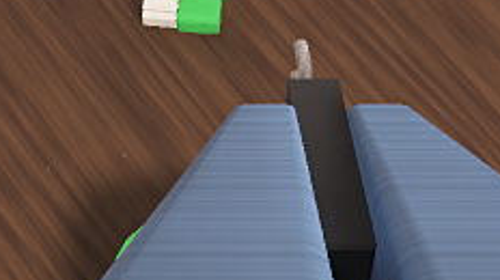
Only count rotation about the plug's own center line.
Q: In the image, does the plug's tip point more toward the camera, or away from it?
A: away
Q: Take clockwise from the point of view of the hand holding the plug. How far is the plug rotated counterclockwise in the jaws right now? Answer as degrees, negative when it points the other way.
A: 0
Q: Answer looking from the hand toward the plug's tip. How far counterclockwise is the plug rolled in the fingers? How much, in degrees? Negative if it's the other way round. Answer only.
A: 0
